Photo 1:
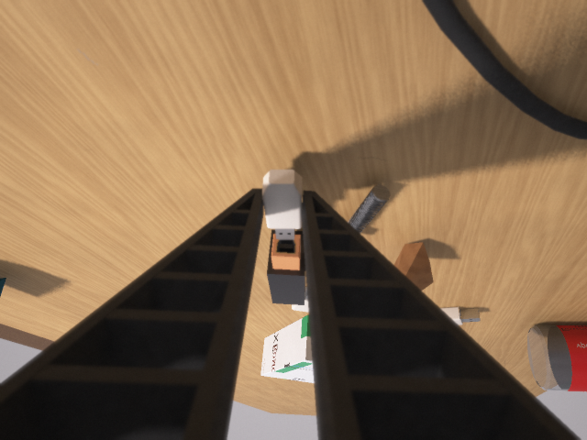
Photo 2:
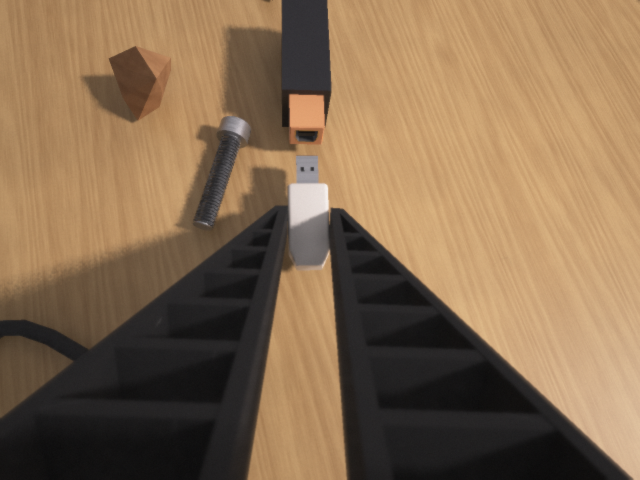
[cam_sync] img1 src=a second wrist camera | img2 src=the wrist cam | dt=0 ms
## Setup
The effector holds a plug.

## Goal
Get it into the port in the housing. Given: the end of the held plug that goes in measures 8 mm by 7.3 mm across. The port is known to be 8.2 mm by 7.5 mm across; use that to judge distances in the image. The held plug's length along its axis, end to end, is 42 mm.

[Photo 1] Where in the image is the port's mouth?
(286, 245)

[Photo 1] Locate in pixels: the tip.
(285, 232)

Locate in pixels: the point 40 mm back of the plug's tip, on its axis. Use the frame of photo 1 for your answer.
(281, 180)

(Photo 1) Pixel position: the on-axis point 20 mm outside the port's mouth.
(284, 224)

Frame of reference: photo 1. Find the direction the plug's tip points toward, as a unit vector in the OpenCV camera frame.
[0.02, 0.50, 0.87]

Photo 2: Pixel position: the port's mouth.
(306, 136)

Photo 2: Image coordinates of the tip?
(306, 160)

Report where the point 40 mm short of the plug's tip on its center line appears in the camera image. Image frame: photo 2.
(309, 262)

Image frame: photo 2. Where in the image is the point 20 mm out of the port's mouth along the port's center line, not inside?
(307, 183)

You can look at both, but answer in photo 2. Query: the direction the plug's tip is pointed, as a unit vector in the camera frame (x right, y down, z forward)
[-0.03, -0.95, 0.32]

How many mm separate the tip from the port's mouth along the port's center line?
9.2 mm

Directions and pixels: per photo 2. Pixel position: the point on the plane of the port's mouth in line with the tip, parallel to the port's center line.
(306, 138)

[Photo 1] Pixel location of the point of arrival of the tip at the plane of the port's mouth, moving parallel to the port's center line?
(286, 241)

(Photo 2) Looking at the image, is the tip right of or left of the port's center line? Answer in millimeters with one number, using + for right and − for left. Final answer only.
-0.1

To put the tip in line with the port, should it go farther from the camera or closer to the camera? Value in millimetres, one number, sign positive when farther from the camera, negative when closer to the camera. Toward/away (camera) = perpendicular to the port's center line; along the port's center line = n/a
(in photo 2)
-1.8
